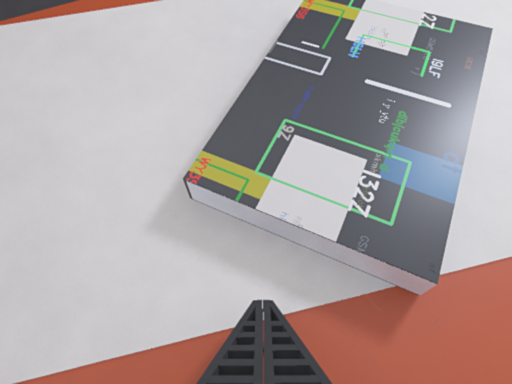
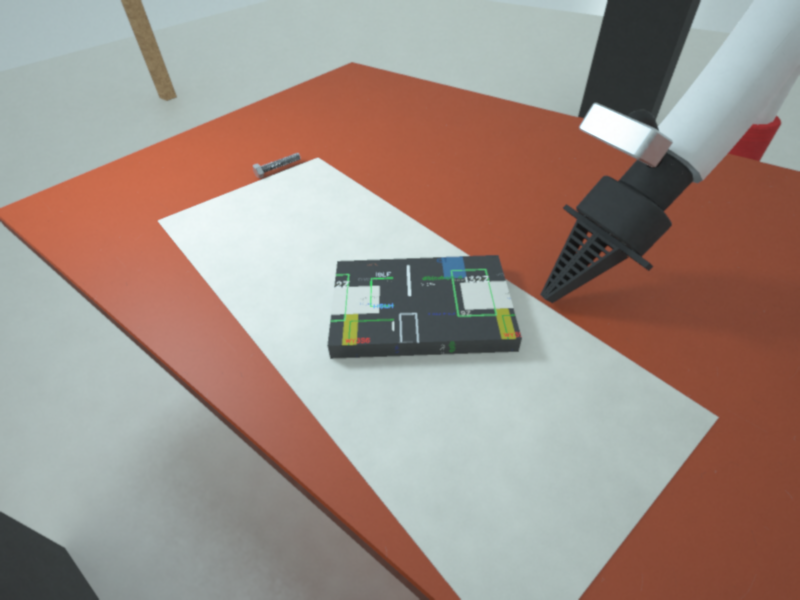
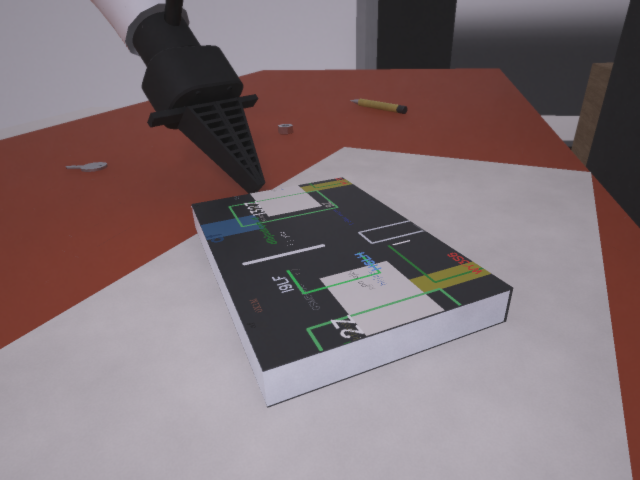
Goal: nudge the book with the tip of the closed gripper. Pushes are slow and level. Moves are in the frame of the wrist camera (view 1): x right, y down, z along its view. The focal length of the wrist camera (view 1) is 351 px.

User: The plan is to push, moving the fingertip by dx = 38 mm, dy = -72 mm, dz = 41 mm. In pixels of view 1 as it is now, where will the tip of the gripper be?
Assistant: [329, 162]

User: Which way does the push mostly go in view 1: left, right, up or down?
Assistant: up

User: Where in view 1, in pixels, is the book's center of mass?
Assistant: [354, 106]

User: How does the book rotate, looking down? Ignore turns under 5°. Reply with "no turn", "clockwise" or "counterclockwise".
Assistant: no turn

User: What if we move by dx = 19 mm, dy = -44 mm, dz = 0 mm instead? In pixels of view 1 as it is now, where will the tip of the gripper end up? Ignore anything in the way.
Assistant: [306, 216]

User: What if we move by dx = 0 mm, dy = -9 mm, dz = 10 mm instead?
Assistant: [262, 290]
